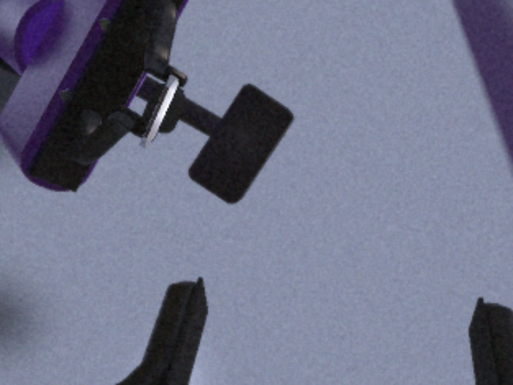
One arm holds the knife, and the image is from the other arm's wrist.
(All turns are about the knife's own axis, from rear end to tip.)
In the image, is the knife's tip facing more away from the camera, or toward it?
Toward
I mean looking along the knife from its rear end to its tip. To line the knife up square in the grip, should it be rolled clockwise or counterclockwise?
Counterclockwise
